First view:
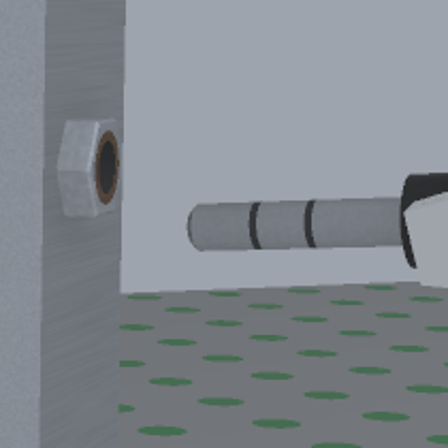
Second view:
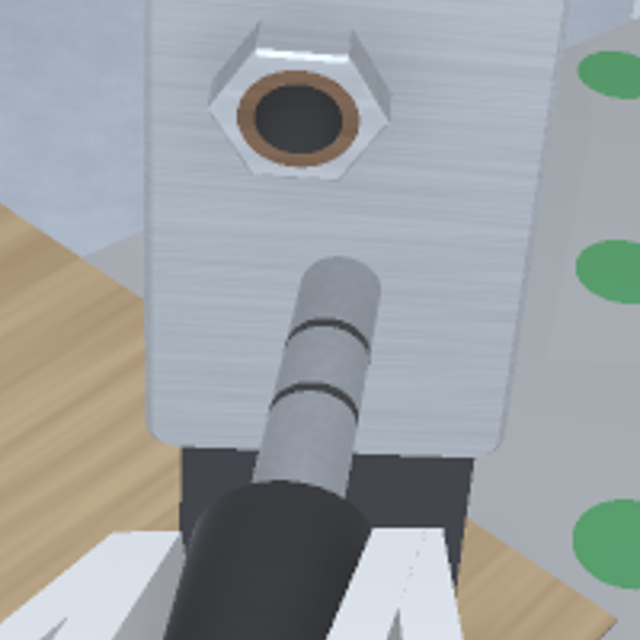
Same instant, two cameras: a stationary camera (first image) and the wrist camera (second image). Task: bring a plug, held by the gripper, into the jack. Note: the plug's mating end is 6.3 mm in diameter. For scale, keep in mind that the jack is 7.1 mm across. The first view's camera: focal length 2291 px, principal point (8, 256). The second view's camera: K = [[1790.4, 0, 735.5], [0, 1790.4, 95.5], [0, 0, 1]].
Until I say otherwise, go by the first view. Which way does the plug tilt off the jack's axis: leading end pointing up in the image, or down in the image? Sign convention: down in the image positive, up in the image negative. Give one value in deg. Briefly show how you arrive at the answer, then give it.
Leading end at (192, 227)
20 mm back along its center line: (337, 223)
If it were straight, that would be at (340, 235)
The difference has a component of 11.9 px up in the image
At about 7.69 px/mm, that's 11.9 / 7.69 = 1.5 mm
Its back end leans asin(1.5 / 20) = 4° that way, so its leading end points down in the image
=> 4
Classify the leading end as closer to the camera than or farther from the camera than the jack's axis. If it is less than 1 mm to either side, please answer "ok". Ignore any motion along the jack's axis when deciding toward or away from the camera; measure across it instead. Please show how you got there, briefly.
The first view: leading end at (192, 227), jack at (107, 167)
The second view: leading end at (342, 282), jack at (298, 119)
Let g be the gap along the axis, d the offset away from the first view's camera, and s the offset downward in the first view
s ≈ 7.5 mm
In the first view it looks 11.8 mm out along the axis: 0.95 g + 0.32 d = 11.8
In the second view it looks 5.1 mm across the axis (right is positive): 1.0 d - 0.04 s = 5.1
Solving: g = 10.6 mm, d = 5.4 mm
=> farther
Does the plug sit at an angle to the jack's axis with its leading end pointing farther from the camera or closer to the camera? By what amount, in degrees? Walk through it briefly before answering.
If it were straight, the plug would be seen about 74° from end-on
It's seen about 69° from end-on
Its back end leans 74 - 69 = 5° closer to the camera, so its leading end points farther from the camera
=> 5° farther
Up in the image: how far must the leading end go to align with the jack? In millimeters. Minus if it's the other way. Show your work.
Leading end at (192, 227), jack at (107, 167)
Gap along the axis ≈ 10.7 mm
Pushed straight in, it lands at (116, 223)
Its miss has a component of 55.8 px down in the image
Scale that way ≈ 7.46 px/mm
Offset = 55.8 / 7.46 = 7.5 mm
=> 7.5
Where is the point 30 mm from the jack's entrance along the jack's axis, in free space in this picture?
(328, 176)
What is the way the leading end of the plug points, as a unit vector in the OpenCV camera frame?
[-0.90, 0.02, 0.43]
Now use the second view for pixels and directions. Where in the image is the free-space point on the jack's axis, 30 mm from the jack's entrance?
(264, 376)
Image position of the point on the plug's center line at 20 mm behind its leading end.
(307, 448)
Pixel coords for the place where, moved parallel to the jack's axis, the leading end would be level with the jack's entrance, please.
(349, 199)
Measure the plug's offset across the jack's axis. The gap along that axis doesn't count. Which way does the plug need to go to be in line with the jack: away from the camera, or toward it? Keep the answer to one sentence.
It needs to go toward the camera.
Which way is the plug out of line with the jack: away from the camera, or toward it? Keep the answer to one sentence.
It is out of line away from the camera.
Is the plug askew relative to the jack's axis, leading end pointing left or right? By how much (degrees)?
4° right
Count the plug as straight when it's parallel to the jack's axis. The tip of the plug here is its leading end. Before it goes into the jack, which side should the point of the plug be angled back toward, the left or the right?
It should be angled back toward the left.
